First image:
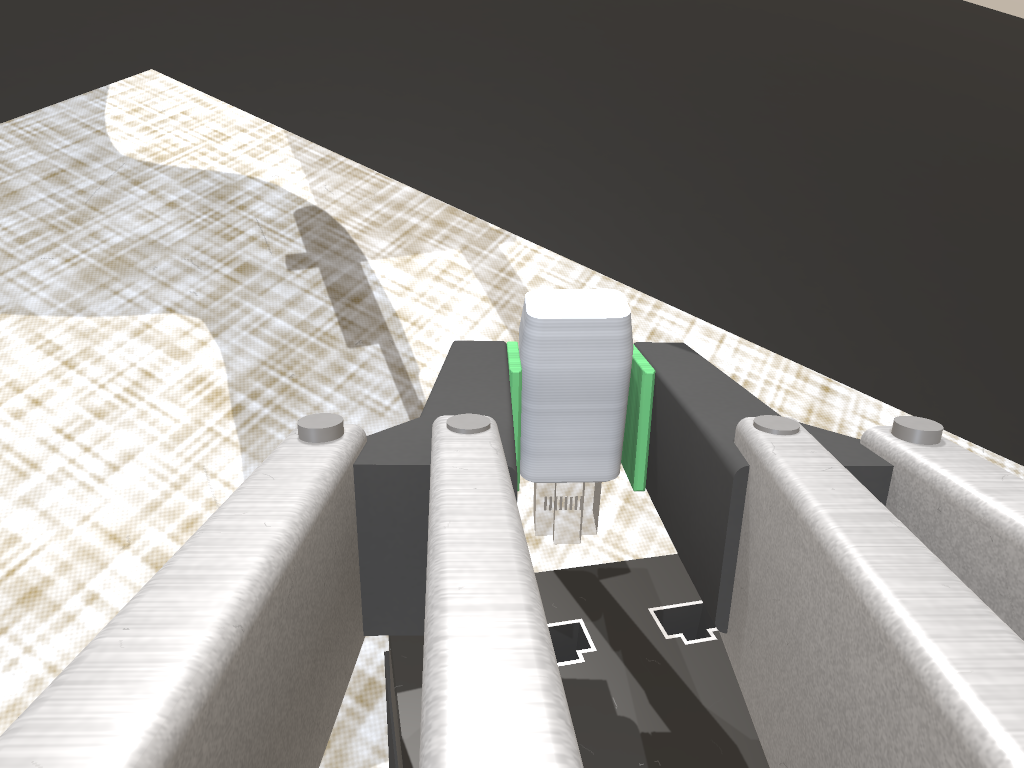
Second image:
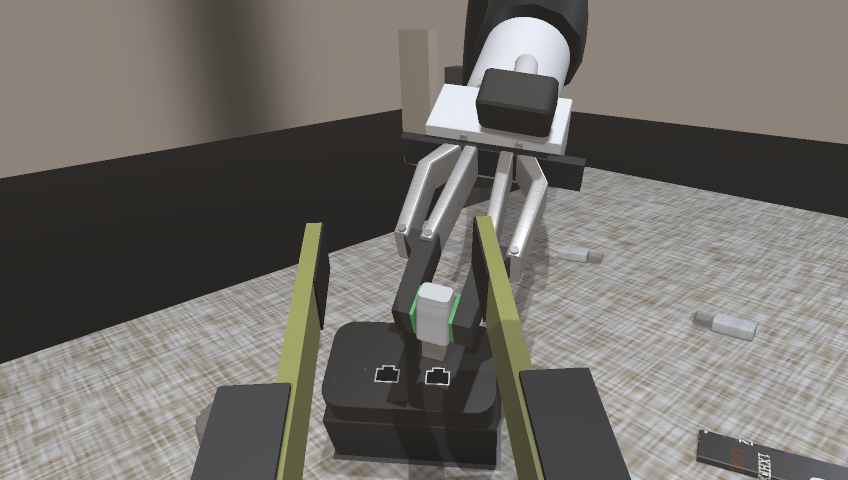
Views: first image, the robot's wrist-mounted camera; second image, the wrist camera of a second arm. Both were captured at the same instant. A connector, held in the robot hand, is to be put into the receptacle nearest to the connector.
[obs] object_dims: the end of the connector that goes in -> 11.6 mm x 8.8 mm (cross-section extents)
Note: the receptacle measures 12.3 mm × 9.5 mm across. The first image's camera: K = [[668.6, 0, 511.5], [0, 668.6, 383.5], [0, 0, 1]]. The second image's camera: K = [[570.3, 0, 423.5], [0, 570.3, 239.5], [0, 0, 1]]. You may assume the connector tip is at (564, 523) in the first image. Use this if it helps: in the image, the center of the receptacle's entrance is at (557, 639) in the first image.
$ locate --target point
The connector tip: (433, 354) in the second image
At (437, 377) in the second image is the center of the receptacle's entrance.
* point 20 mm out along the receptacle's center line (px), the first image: (565, 562)
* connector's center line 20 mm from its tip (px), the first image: (569, 440)
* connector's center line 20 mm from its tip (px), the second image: (434, 328)
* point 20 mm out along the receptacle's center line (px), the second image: (435, 358)
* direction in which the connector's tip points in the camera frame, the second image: [-0.01, 0.77, 0.63]
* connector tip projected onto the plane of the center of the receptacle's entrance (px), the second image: (437, 381)
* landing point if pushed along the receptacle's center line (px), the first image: (553, 632)
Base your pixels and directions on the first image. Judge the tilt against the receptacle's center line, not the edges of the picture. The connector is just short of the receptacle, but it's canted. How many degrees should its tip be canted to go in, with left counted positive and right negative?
+2°
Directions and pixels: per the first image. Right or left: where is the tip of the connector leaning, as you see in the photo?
right
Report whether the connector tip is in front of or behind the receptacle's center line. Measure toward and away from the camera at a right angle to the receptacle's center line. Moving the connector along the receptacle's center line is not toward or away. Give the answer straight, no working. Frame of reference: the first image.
behind
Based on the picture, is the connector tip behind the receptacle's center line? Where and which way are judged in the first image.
yes
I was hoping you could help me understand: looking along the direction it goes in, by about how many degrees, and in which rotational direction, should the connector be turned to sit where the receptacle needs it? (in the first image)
13° counterclockwise
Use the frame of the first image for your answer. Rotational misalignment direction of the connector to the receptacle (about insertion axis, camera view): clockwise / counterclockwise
clockwise
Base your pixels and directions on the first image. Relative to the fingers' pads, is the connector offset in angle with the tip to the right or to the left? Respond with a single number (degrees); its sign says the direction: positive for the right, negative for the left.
1
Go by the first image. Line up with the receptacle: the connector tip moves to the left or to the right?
right
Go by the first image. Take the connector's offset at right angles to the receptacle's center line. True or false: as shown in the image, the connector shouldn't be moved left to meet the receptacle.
True
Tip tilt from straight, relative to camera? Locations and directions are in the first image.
8° away from the camera.
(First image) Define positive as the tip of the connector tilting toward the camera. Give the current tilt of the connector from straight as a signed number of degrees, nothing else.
-8
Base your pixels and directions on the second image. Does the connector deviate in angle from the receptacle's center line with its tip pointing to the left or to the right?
left
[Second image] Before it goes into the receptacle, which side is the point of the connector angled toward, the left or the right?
It's angled toward the left.
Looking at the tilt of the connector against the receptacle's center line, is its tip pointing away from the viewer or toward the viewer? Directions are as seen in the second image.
toward
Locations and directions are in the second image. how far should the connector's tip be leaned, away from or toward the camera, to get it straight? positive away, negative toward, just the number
+6°
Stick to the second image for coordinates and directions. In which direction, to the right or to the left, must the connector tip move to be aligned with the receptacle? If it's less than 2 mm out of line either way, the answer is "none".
none
